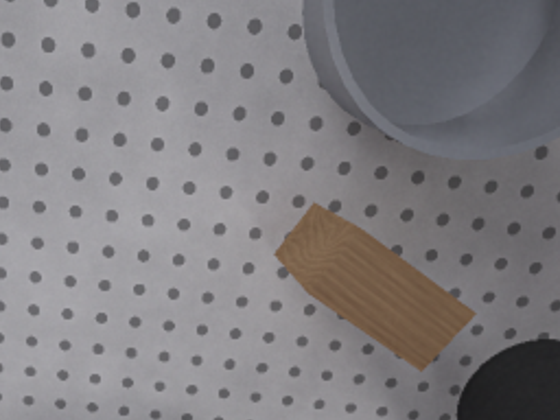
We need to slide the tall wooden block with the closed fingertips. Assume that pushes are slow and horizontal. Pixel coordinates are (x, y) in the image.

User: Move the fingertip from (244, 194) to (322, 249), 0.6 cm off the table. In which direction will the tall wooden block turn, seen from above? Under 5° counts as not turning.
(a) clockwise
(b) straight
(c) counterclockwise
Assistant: b
